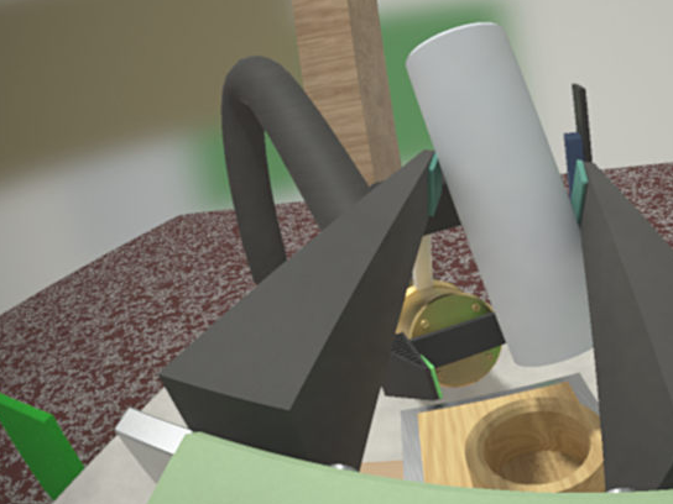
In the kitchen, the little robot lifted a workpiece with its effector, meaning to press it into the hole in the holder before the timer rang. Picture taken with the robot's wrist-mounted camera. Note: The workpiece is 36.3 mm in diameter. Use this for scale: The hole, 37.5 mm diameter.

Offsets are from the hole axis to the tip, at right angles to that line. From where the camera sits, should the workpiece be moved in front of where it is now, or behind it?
in front
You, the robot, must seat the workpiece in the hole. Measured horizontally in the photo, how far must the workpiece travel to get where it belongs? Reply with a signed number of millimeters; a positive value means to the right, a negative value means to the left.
-13 mm
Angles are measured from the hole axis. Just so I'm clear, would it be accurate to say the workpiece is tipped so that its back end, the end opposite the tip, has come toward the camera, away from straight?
No
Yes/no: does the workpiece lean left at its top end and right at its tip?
yes
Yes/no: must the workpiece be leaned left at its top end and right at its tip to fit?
no
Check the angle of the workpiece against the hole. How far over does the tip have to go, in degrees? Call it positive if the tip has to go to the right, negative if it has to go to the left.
-14°
